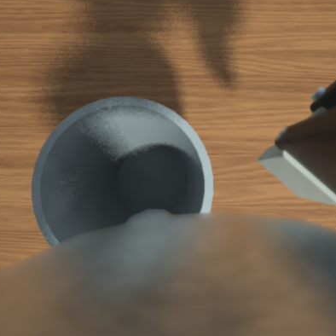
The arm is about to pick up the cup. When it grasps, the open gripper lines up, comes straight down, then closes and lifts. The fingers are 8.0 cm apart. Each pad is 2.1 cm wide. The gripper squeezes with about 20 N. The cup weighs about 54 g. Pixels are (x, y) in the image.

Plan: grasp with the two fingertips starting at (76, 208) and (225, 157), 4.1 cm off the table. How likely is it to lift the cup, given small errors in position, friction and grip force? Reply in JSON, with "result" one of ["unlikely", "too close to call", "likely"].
{"result": "too close to call"}
